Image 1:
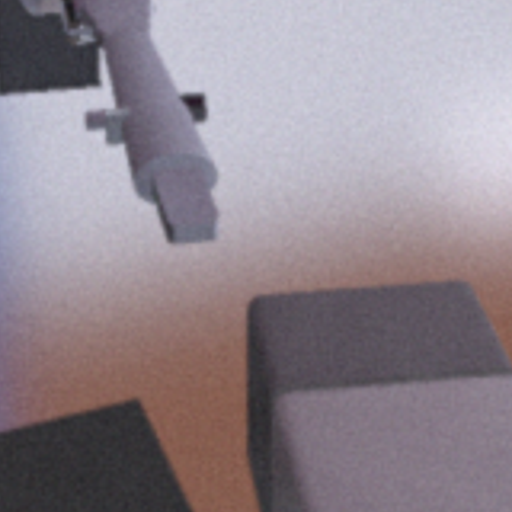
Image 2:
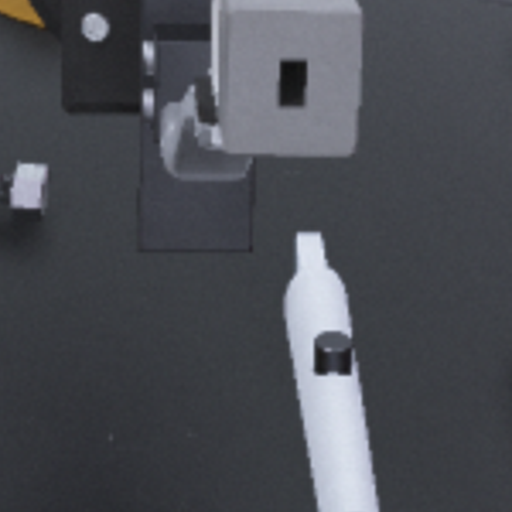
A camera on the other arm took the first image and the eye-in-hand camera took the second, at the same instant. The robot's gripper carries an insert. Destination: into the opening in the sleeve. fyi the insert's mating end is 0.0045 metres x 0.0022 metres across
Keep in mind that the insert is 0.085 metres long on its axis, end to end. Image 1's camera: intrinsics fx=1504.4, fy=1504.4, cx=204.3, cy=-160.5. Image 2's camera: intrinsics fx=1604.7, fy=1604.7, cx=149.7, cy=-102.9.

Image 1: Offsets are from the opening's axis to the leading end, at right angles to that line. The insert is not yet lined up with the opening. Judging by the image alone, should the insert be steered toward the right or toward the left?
Toward the right
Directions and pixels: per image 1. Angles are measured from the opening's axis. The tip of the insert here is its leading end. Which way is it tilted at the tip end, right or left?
right
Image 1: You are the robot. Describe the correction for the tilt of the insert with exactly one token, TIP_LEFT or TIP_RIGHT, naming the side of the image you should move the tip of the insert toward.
TIP_LEFT
